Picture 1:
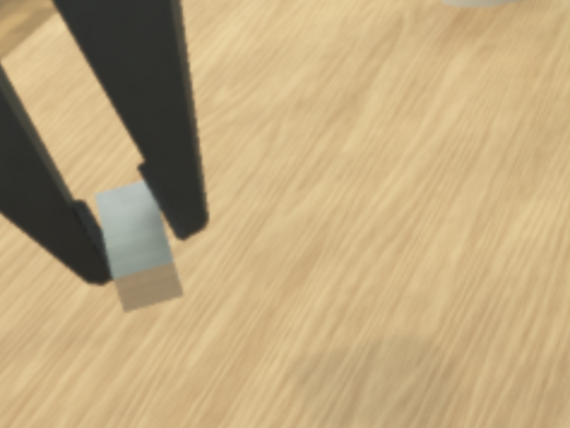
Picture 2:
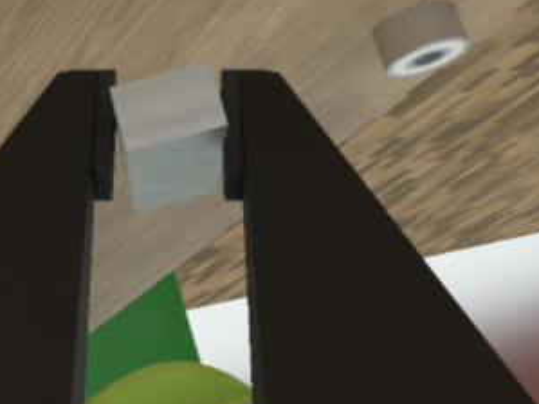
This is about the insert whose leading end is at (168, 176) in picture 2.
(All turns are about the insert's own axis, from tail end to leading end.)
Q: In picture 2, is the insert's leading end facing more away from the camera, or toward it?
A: away
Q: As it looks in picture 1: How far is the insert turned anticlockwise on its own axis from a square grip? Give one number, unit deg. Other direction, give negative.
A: -15
